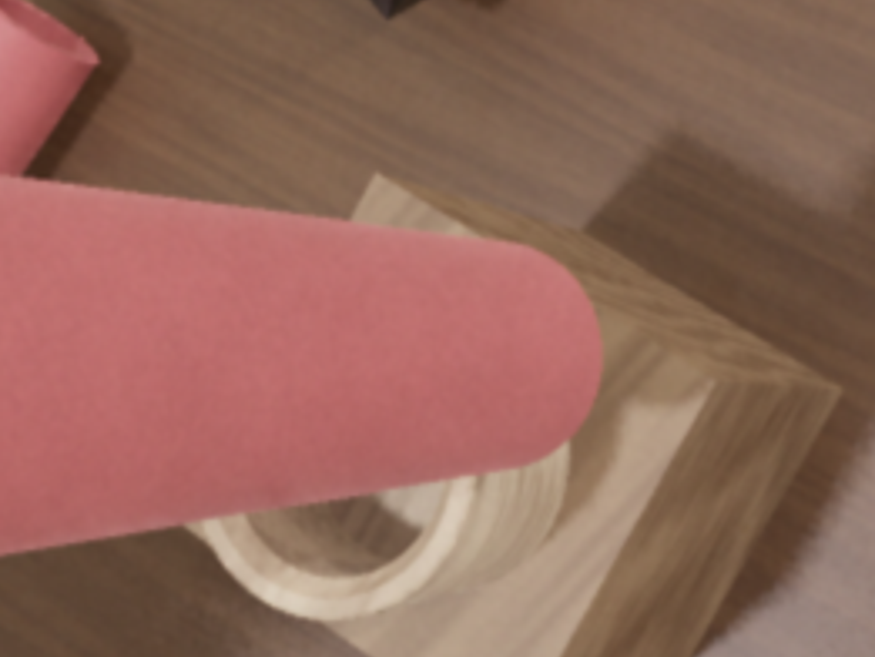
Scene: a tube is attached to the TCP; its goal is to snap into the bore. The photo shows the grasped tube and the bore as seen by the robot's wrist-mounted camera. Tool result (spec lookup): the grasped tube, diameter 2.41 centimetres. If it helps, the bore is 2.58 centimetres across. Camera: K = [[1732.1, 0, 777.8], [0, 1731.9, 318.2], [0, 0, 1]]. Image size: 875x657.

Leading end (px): [495, 356]
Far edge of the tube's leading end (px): [392, 356]
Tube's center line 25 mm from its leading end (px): [376, 358]
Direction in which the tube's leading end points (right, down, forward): [0.28, 0.01, 0.96]
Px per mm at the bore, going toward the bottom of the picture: 9.2
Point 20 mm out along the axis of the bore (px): [226, 467]
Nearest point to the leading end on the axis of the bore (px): [315, 462]
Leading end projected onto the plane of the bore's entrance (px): [505, 356]
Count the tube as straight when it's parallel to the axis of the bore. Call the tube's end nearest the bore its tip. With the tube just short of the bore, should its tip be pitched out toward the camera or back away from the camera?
Back away from the camera
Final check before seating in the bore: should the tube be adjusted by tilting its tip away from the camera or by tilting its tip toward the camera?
It should be adjusted by tilting its tip 1.6° away from the camera.
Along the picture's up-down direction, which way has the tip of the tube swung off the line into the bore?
Upward
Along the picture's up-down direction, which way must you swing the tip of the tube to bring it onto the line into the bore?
Downward
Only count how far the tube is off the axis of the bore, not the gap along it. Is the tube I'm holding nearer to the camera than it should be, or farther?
It's nearer than it should be.
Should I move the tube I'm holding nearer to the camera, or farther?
I should move it farther.
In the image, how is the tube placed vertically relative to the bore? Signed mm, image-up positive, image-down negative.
+11 mm
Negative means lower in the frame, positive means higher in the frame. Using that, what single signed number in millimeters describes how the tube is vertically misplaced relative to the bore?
+11 mm
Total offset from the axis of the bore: 24 mm
